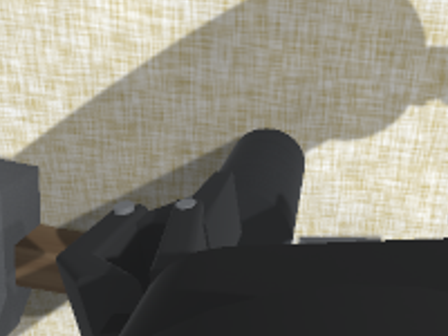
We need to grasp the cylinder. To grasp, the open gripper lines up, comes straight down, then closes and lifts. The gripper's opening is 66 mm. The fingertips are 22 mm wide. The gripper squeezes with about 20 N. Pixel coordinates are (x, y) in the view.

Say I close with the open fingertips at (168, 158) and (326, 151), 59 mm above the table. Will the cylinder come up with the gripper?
No.
